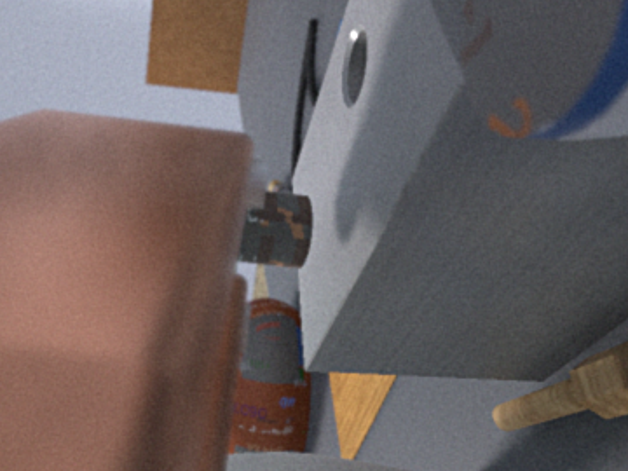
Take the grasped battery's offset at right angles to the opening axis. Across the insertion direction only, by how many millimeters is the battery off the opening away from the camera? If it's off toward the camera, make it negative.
+3.3 mm
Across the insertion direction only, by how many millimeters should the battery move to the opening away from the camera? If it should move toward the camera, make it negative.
-3.3 mm
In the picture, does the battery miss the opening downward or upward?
It misses downward in the picture.
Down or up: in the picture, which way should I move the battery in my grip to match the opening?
up
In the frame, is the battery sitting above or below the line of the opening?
Below
